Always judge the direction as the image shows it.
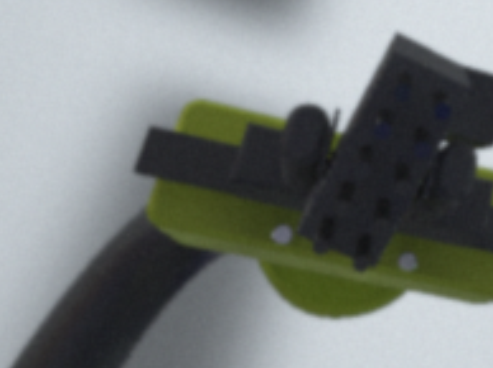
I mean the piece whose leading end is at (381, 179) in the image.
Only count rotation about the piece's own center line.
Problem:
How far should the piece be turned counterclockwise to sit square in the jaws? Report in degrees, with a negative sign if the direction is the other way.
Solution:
+11.9
